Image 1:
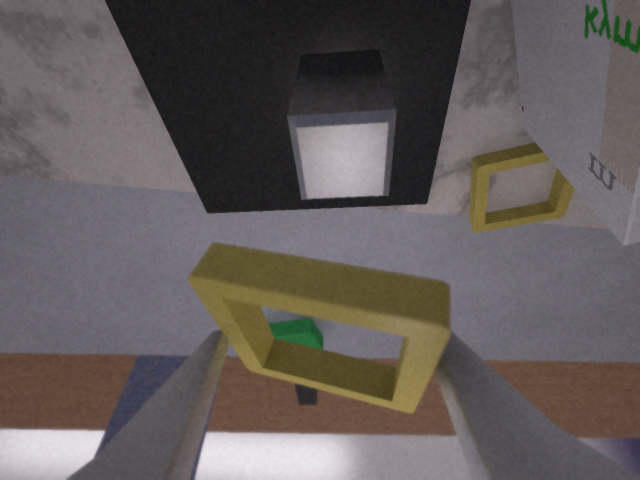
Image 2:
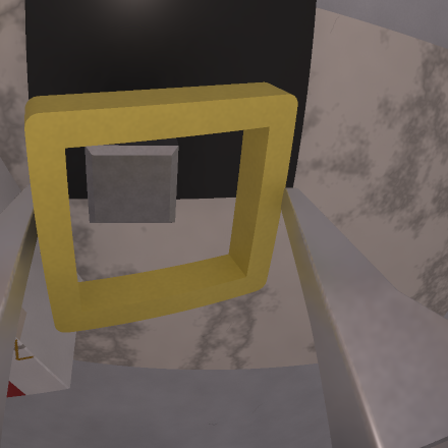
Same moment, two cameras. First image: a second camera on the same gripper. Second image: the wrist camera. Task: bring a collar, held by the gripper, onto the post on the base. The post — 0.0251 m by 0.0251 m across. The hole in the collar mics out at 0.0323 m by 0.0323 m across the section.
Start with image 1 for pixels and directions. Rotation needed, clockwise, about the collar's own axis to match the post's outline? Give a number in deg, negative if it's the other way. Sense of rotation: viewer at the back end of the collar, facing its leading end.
0
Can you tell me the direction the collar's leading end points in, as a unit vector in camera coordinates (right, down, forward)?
[0.26, -0.71, 0.65]
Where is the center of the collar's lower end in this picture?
[328, 321]
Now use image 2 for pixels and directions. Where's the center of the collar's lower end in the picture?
[157, 203]
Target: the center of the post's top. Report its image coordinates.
[131, 190]
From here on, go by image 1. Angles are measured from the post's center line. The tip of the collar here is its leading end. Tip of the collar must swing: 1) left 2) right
1
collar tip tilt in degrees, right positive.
14
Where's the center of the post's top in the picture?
[343, 164]
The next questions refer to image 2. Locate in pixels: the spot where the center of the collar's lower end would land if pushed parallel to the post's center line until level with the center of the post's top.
[149, 132]
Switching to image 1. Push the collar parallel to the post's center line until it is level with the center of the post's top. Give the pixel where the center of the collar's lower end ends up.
[329, 214]
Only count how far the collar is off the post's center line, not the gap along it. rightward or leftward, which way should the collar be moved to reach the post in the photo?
rightward
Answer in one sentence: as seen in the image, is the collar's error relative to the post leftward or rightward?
Its error is leftward.
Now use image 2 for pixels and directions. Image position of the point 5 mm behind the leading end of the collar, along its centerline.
[166, 218]
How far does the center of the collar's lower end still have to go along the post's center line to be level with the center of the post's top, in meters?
0.0342 m
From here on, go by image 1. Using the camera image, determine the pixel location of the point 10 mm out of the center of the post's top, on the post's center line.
[344, 189]
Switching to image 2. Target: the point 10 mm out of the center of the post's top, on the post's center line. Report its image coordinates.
[132, 209]
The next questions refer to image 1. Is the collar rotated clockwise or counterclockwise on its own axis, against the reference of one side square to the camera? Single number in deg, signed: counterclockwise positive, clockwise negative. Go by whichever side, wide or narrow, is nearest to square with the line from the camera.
12
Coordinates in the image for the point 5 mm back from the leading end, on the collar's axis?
[321, 342]
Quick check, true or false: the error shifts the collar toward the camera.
False
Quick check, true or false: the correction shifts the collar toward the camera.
True
